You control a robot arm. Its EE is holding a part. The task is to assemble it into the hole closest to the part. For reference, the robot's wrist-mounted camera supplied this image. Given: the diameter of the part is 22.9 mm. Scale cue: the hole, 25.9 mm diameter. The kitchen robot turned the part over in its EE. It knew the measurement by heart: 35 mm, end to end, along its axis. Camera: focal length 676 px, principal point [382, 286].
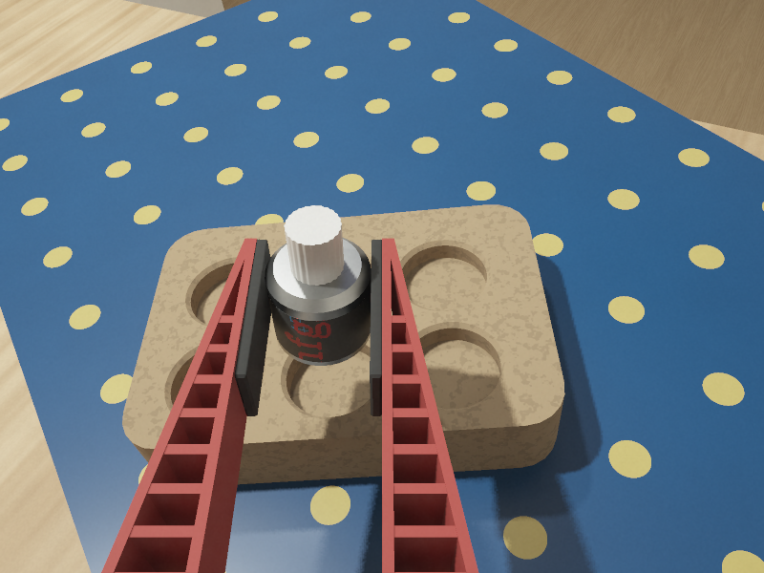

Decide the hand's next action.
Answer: Tilt the part's top 6° to the left, pivoting on its bottom. Move the part 4 mm away from the viewer. Then guide it straight in.
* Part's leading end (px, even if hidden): [324, 330]
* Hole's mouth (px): [332, 372]
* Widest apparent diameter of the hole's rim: 96 px
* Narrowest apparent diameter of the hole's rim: 79 px
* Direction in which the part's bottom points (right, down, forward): [0.00, 0.65, 0.76]
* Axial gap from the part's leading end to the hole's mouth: 24 mm
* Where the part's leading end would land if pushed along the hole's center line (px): [339, 383]
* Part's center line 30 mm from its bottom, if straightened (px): [299, 243]
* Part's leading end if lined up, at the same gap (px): [317, 318]
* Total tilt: 6°
